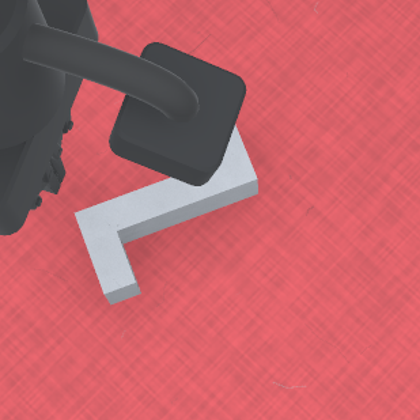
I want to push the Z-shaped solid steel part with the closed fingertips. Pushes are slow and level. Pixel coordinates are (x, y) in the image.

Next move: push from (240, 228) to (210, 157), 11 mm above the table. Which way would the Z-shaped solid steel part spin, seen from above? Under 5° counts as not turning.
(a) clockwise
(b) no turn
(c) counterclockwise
c
